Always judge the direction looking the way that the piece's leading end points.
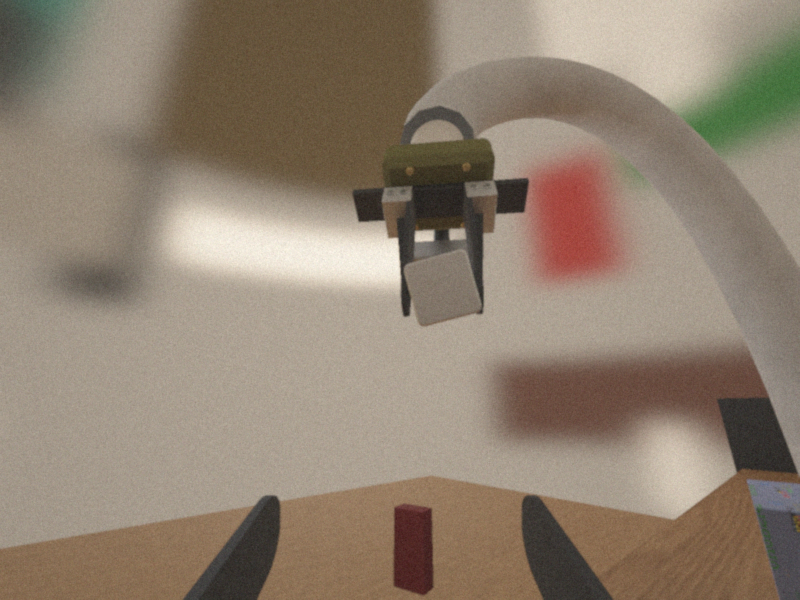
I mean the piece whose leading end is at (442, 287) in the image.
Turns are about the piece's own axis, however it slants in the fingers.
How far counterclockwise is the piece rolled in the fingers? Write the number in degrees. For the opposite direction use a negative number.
-13
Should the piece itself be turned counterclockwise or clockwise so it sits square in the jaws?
Counterclockwise
